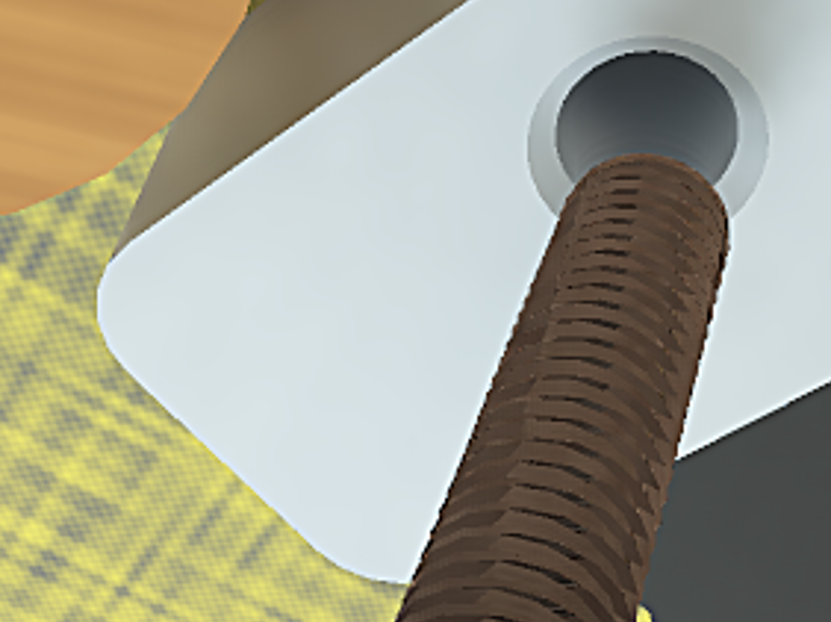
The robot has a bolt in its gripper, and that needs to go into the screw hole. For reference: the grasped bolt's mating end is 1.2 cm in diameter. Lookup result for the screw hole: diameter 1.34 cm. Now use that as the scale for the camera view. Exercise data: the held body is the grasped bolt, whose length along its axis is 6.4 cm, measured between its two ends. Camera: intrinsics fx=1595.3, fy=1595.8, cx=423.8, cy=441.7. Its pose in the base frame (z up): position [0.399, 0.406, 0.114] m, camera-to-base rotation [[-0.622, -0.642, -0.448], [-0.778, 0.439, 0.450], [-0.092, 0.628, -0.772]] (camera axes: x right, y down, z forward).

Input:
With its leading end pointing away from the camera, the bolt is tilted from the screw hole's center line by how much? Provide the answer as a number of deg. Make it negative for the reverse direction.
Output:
+1
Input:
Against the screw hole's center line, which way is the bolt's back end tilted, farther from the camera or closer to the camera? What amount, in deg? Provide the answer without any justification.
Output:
closer, 1 degree
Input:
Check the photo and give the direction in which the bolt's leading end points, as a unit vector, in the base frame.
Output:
[-0.11, -0.14, -0.98]
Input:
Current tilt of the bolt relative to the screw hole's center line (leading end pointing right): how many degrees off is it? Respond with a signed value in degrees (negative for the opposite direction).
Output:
+10
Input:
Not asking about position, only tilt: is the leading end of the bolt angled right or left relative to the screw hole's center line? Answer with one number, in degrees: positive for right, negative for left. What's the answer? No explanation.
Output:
+10
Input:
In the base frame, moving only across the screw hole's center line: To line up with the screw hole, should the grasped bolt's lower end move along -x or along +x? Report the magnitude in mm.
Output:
+x, 1.7 mm
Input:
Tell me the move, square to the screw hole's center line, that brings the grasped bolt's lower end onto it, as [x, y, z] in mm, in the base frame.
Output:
[1.7, -1.2, 0.0]
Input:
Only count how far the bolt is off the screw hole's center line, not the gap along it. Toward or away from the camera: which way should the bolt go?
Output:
Toward the camera
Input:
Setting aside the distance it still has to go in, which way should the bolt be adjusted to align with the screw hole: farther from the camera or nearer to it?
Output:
Nearer
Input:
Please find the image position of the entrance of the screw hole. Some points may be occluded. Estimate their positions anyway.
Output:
[646, 148]
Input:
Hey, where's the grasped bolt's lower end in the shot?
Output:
[647, 225]
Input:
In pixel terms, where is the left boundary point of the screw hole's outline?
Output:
[554, 153]
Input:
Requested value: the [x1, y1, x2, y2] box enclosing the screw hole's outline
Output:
[554, 63, 739, 227]
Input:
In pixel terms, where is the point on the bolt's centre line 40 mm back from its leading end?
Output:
[517, 619]
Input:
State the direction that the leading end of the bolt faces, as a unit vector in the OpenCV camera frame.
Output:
[0.27, -0.61, 0.75]
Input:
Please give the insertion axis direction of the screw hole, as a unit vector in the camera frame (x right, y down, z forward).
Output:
[0.09, -0.63, 0.77]
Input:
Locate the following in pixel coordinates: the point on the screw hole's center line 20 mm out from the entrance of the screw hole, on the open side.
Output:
[651, 303]
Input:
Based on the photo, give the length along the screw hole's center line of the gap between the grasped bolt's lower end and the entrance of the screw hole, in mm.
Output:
7.1 mm
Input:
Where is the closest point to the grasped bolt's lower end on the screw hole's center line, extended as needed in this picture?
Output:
[648, 198]
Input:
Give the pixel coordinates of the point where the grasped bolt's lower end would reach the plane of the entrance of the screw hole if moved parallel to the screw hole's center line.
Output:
[645, 174]
